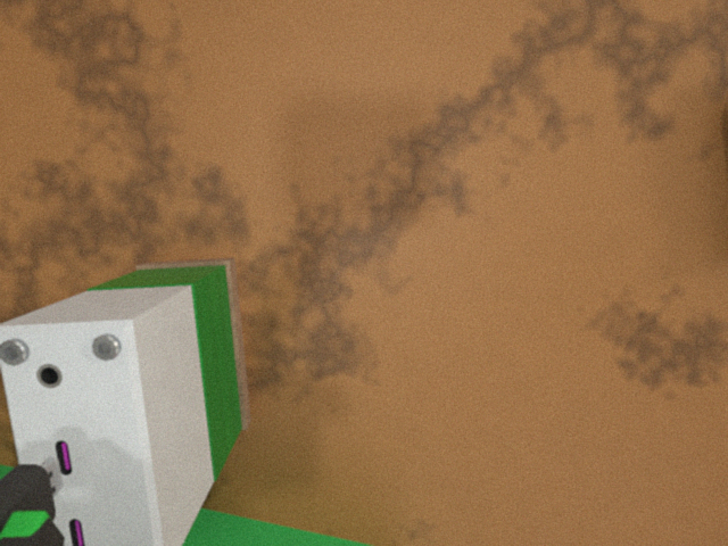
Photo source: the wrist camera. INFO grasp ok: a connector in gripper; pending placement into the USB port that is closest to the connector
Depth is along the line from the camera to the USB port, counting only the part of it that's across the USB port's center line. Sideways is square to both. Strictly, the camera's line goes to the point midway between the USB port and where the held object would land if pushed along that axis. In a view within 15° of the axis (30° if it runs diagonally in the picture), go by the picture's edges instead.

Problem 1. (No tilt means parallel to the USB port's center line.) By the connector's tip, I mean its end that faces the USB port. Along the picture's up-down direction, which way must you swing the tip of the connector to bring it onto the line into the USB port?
Downward
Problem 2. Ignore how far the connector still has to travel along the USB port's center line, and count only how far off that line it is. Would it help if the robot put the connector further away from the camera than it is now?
Yes
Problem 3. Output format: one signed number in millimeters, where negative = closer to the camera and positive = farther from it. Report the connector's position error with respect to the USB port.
-4
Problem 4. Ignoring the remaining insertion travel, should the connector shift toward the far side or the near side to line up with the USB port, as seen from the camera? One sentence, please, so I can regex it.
It should shift toward the far side.
